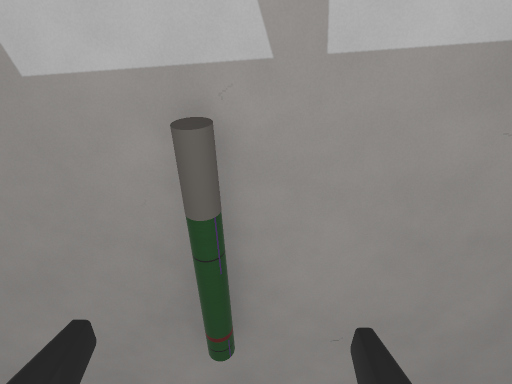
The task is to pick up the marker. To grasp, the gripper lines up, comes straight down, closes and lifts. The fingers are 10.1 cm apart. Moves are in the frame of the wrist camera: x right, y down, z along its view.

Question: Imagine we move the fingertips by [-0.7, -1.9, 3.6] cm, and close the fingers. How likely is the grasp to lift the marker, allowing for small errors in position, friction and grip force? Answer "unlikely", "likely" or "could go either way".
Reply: likely
